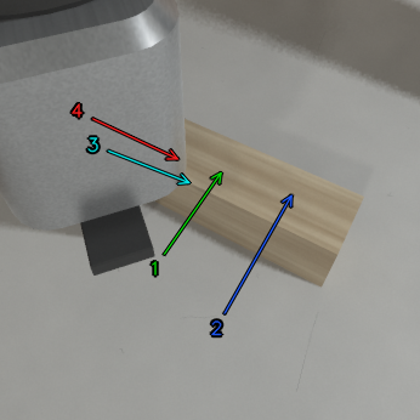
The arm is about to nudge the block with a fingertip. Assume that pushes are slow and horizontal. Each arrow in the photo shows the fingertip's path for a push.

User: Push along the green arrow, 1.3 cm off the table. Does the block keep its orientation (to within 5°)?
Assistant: No
